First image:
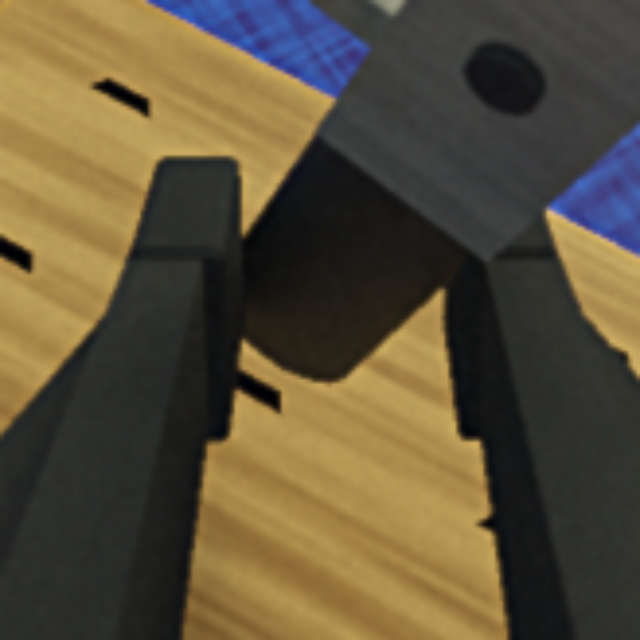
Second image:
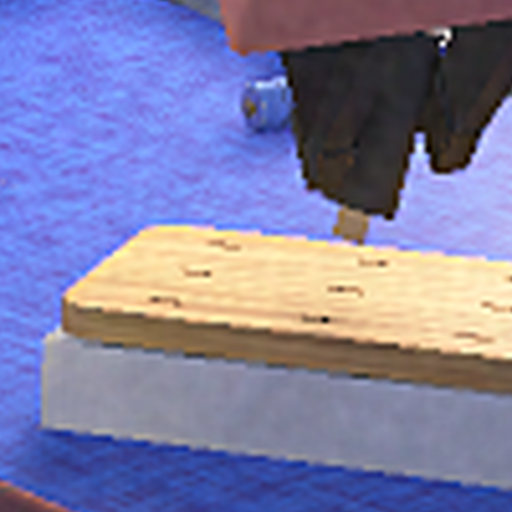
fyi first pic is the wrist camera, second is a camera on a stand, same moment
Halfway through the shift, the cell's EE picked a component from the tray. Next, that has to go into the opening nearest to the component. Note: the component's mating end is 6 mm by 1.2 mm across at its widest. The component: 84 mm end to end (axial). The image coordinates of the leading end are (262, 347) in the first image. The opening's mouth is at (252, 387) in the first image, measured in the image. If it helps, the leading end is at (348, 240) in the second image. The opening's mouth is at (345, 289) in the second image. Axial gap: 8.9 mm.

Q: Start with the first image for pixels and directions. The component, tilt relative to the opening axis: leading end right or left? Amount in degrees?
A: left, 11°
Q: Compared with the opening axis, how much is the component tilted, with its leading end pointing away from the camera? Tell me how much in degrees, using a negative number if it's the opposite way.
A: 4
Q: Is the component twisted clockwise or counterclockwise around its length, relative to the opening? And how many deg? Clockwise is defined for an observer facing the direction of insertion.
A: clockwise, 4°
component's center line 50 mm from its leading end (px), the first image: (487, 88)
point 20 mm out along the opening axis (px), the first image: (274, 289)
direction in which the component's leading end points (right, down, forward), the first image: [-0.30, 0.45, 0.84]
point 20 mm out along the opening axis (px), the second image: (351, 177)
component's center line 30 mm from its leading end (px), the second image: (392, 77)
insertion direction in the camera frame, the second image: [-0.03, 0.98, 0.20]
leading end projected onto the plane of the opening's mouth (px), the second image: (345, 290)
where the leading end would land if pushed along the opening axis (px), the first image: (253, 388)
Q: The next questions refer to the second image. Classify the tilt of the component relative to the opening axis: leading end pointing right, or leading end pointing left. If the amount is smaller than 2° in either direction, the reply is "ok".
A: left
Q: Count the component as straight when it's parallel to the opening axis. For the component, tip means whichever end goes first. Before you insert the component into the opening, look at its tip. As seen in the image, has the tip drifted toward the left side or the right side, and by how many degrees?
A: The left side, 11 degrees
